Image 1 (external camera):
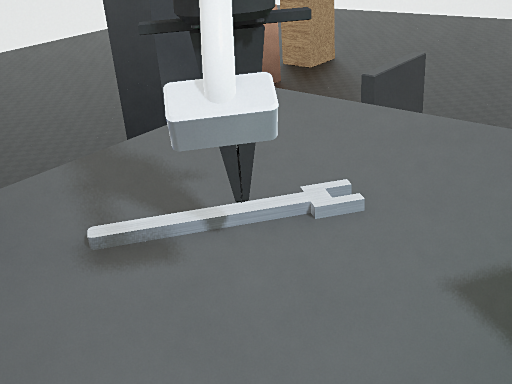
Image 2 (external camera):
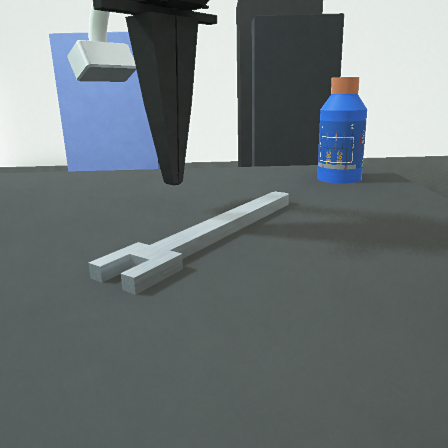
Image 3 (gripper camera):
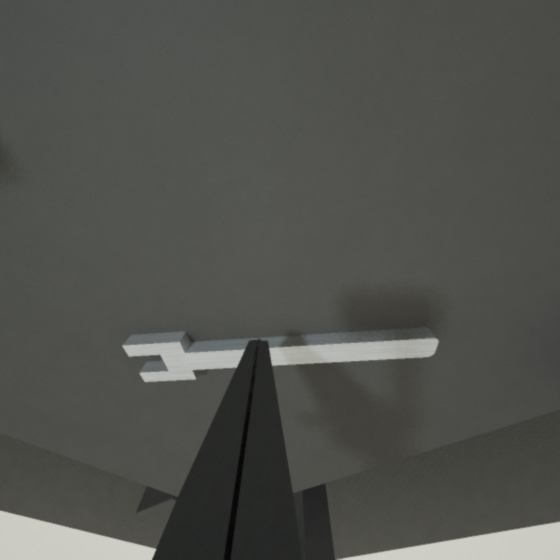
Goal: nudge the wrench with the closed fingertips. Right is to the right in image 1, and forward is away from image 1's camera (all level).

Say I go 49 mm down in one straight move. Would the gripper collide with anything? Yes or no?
Yes
